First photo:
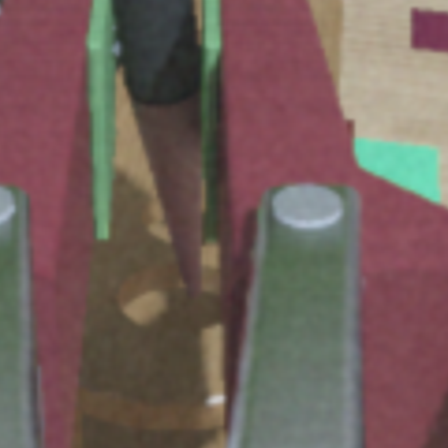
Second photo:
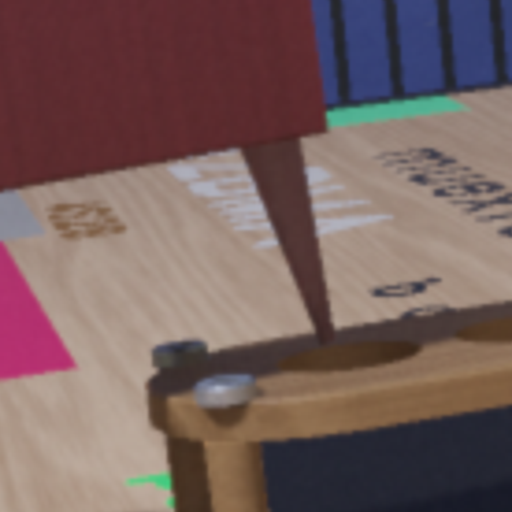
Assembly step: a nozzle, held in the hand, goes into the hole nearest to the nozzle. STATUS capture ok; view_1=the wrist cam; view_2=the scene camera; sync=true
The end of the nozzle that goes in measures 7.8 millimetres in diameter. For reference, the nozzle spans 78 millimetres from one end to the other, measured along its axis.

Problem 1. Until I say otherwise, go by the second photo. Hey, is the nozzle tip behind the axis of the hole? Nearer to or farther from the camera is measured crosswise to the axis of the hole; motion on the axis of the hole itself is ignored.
No
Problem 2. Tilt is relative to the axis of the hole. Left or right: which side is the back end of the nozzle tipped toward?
Left
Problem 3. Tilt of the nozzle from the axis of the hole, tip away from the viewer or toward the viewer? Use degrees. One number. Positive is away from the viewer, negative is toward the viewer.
-3
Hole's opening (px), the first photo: [180, 295]
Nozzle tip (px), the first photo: [193, 293]
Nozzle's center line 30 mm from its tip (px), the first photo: [162, 71]
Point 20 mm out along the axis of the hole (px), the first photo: [180, 142]
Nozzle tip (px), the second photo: [328, 342]
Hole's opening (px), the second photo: [349, 356]
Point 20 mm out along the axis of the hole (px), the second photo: [326, 151]
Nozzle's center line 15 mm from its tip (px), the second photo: [284, 191]
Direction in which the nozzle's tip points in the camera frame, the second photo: [0.28, 0.96, 0.06]
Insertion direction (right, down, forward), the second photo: [0.11, 0.99, 0.11]
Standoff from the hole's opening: 2 mm
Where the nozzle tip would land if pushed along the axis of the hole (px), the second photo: [330, 363]
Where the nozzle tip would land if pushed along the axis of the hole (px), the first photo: [193, 308]
